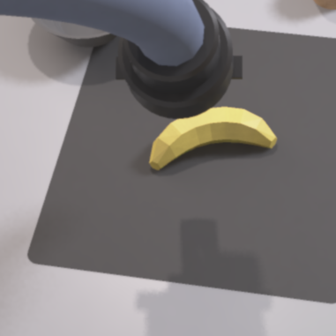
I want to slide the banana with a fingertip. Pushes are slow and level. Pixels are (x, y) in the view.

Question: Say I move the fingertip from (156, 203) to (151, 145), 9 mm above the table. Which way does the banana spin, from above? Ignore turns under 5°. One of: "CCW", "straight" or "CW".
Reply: CW
